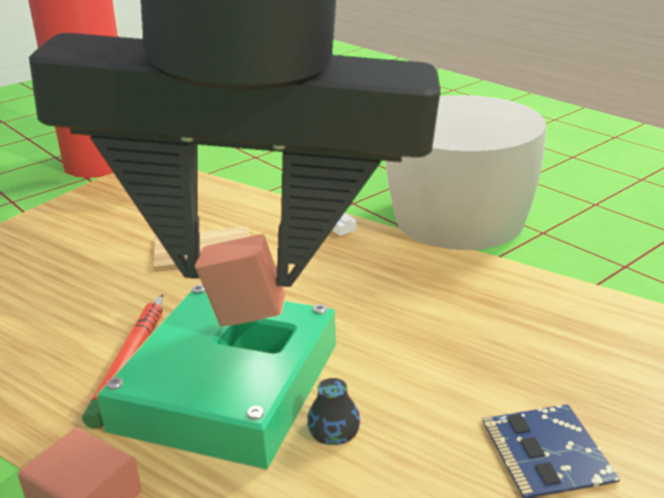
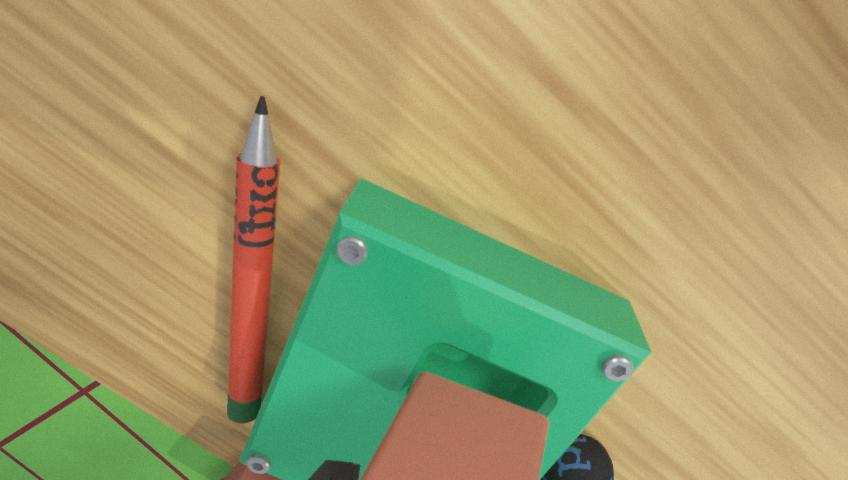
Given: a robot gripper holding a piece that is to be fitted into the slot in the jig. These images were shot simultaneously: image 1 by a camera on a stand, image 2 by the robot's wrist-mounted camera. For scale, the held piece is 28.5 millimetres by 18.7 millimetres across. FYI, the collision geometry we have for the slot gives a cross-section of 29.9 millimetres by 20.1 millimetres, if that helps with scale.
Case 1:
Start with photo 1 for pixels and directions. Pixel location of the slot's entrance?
(255, 333)
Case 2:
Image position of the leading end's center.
(252, 309)
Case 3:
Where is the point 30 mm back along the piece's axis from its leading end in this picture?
(230, 251)
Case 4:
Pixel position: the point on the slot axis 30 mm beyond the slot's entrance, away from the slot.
(249, 275)
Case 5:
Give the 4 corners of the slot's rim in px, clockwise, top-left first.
(234, 315), (294, 326), (277, 352), (214, 340)
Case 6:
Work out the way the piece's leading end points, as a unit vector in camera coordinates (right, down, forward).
[0.26, 0.85, 0.46]
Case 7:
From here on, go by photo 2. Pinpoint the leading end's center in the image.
(474, 424)
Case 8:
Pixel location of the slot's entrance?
(475, 400)
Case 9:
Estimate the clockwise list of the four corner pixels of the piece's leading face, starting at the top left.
(419, 368), (551, 417), (528, 479), (407, 430)
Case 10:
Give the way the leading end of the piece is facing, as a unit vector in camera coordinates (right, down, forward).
[0.34, -0.41, 0.85]
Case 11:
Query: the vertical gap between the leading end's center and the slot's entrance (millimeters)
11 mm
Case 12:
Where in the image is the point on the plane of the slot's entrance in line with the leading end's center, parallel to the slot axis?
(475, 389)
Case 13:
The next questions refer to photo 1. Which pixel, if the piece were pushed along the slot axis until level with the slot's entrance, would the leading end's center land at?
(254, 329)
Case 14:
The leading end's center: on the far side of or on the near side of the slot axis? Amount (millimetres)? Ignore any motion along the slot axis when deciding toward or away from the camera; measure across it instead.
far side, 3 mm
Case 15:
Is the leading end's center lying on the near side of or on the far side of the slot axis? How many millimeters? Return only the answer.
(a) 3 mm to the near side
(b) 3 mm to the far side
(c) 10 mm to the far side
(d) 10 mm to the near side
b
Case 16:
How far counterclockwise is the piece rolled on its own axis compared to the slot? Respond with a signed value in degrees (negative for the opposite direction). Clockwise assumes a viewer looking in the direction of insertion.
15
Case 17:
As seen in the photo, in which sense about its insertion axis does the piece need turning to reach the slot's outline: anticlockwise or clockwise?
clockwise
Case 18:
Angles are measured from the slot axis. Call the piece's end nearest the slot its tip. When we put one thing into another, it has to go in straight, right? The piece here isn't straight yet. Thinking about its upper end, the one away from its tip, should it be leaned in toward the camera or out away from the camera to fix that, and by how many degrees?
In toward the camera, 3 degrees.
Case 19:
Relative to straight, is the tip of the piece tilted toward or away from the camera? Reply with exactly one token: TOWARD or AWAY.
TOWARD
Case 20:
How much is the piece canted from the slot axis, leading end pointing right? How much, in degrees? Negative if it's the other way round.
13
